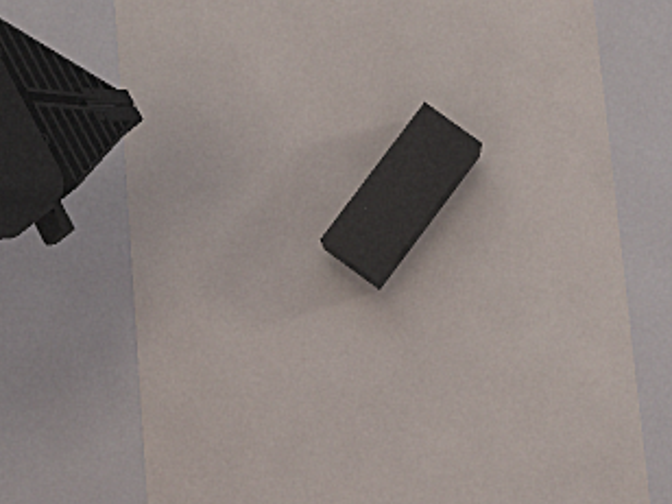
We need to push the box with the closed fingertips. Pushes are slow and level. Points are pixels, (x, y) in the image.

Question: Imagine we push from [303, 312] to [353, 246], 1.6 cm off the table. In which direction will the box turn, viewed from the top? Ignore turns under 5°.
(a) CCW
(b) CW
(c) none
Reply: c
